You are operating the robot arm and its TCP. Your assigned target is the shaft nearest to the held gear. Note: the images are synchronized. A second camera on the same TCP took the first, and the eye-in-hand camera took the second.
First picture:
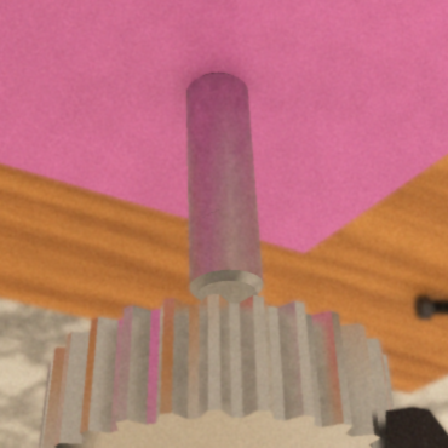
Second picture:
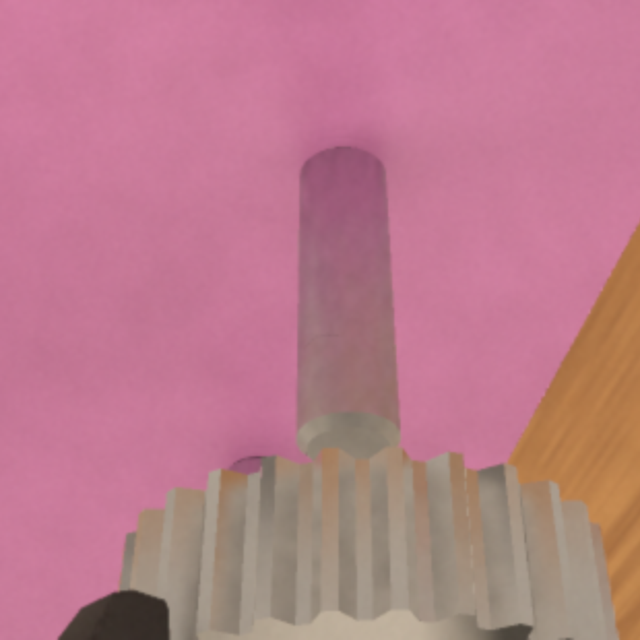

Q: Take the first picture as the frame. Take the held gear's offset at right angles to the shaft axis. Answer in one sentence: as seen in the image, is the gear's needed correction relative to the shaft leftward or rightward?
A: Its needed correction is rightward.

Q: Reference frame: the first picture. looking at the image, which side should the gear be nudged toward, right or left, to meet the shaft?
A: right
